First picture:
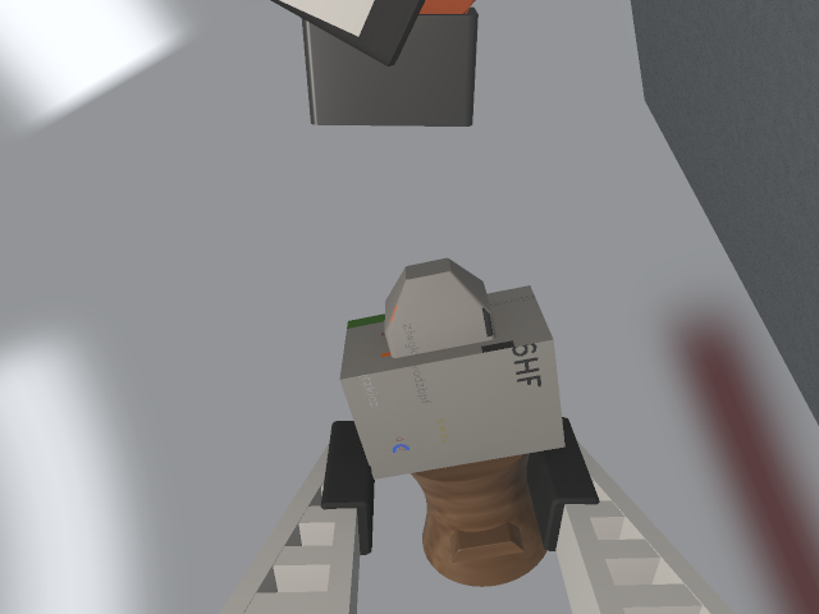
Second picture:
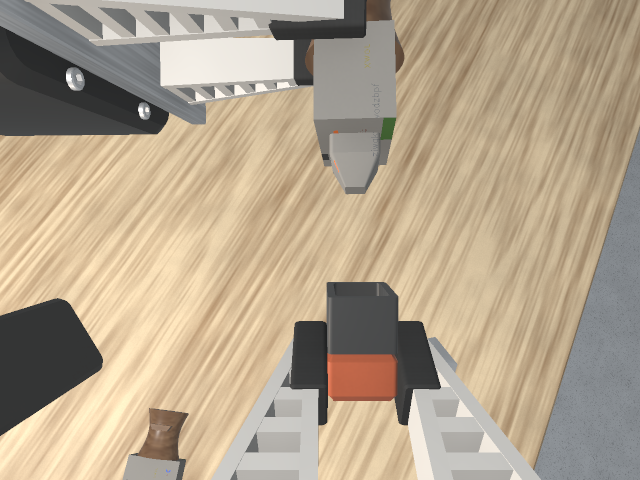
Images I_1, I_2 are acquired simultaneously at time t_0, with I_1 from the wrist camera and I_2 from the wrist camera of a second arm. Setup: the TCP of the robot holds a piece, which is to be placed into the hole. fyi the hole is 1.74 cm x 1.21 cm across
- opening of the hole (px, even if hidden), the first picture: (395, 112)
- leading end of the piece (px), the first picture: (427, 268)
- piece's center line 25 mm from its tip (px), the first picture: (454, 390)
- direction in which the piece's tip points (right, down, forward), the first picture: [-0.21, -0.85, -0.49]
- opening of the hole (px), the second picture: (359, 289)
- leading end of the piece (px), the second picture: (355, 190)
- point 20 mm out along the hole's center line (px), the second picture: (359, 205)
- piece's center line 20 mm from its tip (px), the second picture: (354, 114)
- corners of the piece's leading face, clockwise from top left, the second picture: (344, 187), (365, 186), (365, 193), (345, 194)
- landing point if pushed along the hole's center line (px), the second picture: (354, 285)
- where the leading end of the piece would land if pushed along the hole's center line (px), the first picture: (429, 113)
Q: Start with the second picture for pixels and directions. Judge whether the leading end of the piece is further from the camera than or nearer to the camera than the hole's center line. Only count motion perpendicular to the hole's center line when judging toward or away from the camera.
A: further
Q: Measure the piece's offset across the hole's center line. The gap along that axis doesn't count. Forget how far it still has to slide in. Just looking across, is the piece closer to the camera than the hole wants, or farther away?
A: farther away
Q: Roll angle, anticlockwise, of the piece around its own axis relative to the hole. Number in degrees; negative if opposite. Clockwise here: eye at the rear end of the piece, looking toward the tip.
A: -5
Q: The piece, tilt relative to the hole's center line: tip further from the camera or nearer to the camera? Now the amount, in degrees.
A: nearer, 12°
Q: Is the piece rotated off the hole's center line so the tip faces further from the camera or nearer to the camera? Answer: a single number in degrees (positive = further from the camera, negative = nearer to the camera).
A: -12
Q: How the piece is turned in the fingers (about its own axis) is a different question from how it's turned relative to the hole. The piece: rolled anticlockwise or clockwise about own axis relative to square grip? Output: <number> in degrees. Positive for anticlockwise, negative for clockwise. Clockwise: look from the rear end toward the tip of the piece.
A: 0
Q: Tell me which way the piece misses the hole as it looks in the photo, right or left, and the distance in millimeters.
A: Left, 1.1 millimeters
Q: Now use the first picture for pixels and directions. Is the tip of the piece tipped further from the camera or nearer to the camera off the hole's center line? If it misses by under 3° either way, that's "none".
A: none
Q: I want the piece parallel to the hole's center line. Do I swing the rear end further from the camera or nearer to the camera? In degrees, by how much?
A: 0°
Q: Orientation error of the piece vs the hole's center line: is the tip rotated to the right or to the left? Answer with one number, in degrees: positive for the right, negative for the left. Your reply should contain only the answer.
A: -12
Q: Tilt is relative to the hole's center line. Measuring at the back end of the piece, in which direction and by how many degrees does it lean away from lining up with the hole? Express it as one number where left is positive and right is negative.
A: -12°
